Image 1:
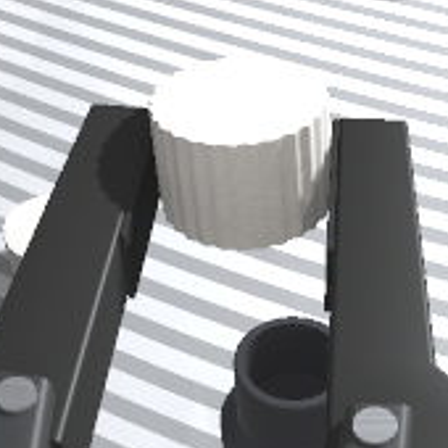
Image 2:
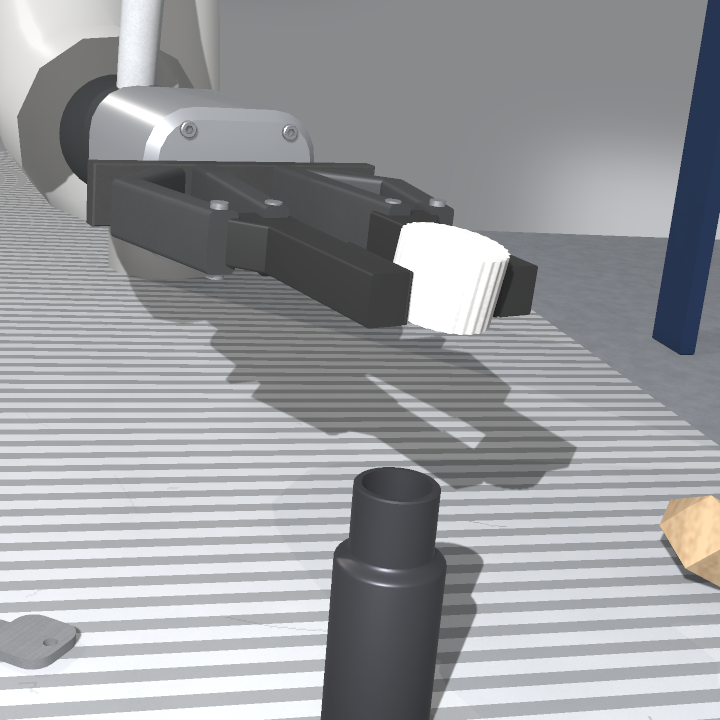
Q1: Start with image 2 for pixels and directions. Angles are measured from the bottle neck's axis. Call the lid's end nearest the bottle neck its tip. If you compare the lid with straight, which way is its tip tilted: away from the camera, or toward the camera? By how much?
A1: Away from the camera, 5 degrees

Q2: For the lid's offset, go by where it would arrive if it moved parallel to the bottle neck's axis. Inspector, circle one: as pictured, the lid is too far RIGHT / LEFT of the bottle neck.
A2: Right

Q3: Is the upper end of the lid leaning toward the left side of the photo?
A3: No

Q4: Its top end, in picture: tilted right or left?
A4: right

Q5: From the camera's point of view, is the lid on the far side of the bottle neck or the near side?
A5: The far side

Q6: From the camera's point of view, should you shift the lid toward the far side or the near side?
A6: The near side

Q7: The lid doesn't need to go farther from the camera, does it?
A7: No, it doesn't.
